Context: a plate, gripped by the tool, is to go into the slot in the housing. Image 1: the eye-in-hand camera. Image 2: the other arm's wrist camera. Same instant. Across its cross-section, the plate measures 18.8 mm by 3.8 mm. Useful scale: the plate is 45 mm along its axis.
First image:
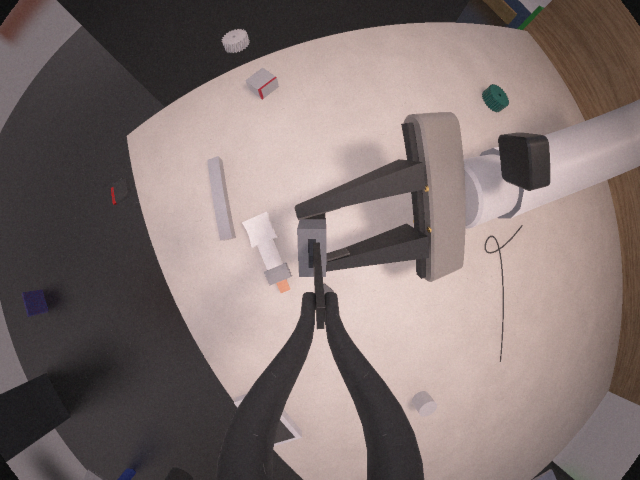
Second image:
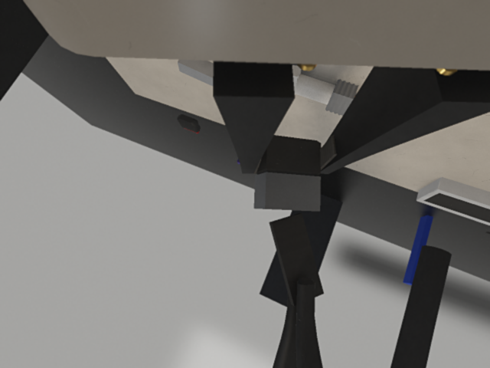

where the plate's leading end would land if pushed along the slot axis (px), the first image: (316, 251)
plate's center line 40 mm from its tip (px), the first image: (320, 310)
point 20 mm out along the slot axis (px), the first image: (311, 269)
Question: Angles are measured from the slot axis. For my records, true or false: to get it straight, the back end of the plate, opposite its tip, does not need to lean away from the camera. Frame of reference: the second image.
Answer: True
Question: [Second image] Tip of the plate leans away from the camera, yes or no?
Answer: No
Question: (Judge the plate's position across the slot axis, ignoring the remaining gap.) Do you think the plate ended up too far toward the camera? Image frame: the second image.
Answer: Yes
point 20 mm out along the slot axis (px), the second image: (285, 246)
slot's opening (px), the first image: (312, 253)
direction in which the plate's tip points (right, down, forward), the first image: [-0.06, -0.62, 0.78]
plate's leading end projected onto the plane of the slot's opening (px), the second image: (285, 209)
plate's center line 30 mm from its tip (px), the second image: (300, 271)
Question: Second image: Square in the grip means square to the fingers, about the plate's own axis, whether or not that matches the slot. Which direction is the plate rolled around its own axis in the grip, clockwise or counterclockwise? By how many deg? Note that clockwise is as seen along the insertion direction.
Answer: 0°
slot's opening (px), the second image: (286, 209)
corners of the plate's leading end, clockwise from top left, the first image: (312, 242), (319, 242), (319, 265), (313, 265)
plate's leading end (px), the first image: (316, 254)
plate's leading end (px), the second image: (285, 217)
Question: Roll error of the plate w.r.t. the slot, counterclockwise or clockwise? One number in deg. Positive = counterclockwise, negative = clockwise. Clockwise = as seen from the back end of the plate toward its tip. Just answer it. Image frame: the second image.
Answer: 0
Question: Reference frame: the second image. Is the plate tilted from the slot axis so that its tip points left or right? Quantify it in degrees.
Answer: left, 17°
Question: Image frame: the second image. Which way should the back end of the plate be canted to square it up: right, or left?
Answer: It should be canted left.
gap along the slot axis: 4.1 mm
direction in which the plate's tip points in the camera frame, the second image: [-0.26, -0.96, 0.05]
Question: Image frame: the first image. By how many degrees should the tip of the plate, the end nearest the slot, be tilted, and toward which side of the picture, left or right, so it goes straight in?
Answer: 4° to the right
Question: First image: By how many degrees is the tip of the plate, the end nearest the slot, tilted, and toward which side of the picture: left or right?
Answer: 4° to the left
